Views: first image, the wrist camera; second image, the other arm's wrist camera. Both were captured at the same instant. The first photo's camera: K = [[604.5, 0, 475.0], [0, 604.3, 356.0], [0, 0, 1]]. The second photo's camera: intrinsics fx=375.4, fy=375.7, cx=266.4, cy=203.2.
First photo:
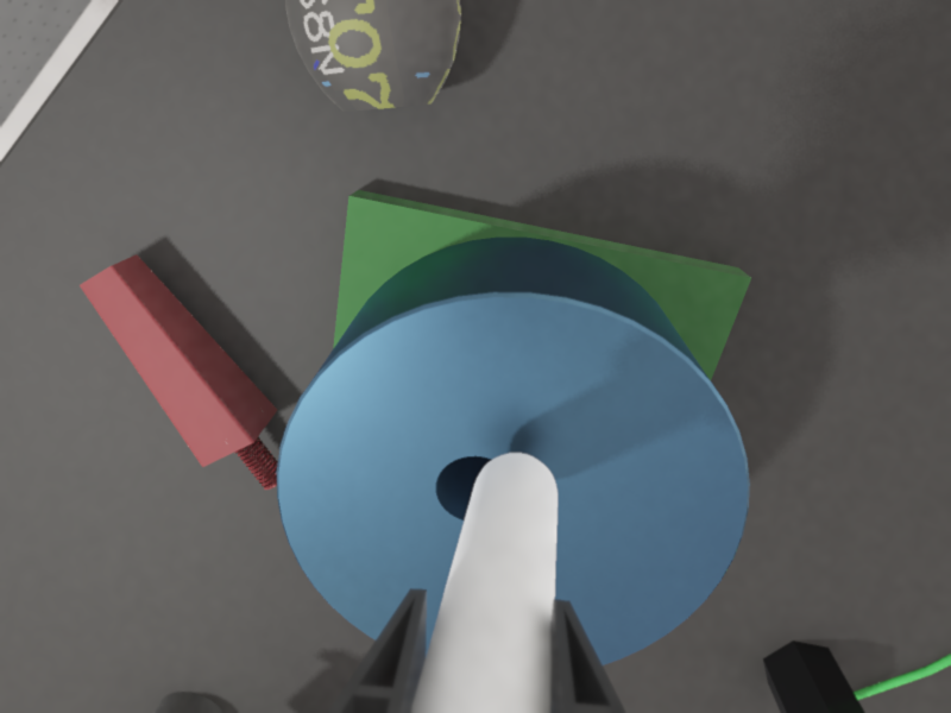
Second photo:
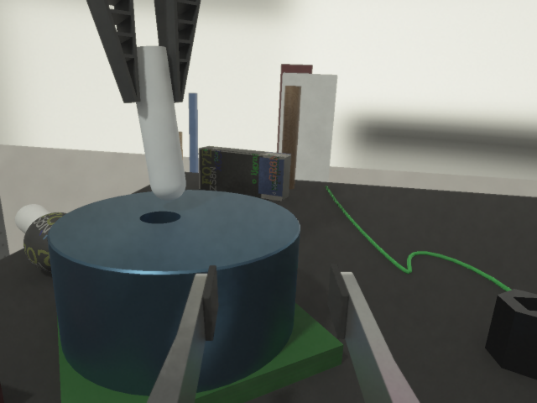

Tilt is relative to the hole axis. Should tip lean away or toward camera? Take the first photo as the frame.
toward
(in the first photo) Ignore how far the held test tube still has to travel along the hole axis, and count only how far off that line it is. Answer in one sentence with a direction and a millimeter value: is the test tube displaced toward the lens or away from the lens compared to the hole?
It is displaced 9.3 mm toward the lens.
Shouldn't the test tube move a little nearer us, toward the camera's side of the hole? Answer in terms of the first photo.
No
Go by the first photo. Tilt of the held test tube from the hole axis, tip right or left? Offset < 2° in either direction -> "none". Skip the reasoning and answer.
Right
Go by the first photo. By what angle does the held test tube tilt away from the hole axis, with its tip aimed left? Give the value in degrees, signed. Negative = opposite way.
-5
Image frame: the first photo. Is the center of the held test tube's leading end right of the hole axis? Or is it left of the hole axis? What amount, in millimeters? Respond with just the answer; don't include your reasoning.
10.4 mm right
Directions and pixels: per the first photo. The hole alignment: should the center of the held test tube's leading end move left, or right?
Left
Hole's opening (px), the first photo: [475, 490]
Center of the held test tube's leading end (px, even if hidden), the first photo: [518, 474]
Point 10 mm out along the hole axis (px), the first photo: [473, 515]
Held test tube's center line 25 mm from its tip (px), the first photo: [508, 537]
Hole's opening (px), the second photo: [160, 217]
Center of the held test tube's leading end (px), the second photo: [171, 199]
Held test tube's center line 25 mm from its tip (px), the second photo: [163, 154]
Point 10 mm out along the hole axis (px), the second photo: [159, 198]
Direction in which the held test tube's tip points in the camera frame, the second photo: [0.09, 0.96, 0.27]
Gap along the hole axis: 5.6 mm
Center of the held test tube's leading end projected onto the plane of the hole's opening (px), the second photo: [171, 209]
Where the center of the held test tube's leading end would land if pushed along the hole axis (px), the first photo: [518, 461]
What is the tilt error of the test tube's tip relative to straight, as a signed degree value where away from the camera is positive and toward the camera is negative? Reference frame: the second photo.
-3°
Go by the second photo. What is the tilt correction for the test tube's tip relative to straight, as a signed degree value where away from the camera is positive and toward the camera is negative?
+3°
